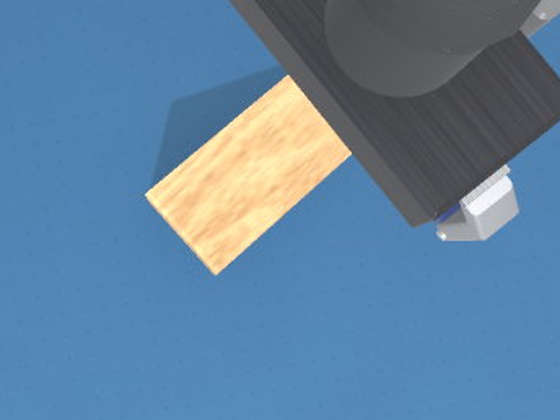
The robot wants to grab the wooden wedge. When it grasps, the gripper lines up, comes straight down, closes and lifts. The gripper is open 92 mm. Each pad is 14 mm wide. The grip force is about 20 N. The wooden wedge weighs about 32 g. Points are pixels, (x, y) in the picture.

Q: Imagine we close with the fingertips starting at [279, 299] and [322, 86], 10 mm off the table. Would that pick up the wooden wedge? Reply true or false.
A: false
